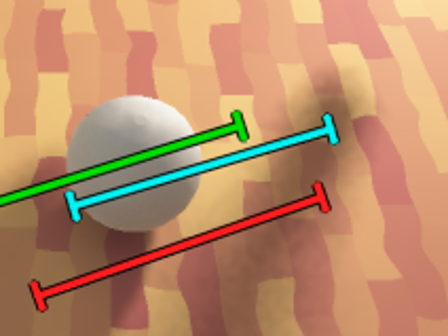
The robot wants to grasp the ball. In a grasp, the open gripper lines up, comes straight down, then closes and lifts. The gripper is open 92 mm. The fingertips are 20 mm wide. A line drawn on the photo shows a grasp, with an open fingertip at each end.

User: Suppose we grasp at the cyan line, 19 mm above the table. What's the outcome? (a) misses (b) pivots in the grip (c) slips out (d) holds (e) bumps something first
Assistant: d
